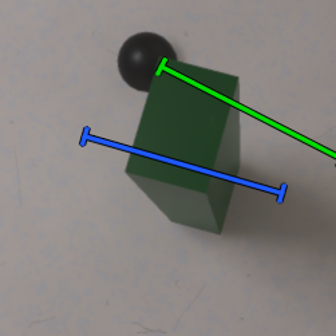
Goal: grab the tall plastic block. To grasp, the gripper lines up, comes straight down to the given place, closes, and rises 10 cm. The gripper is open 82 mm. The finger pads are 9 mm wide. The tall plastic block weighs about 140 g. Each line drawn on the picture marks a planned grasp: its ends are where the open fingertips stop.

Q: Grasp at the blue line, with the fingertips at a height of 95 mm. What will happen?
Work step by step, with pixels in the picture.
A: Open fingertips: (84, 136) and (281, 193)
Way in: clear.
The fingers overlap it by 35 mm from their tips.
Width at the pads: 28 mm
Once gripped, the pads press on it head-on.
Weight: about 140 g
Center of mass: (197, 166), 7 mm horizontally from the middle of where it's gripped
The pads can hold that.
Answer: It's held firmly, and lifts cleanly.
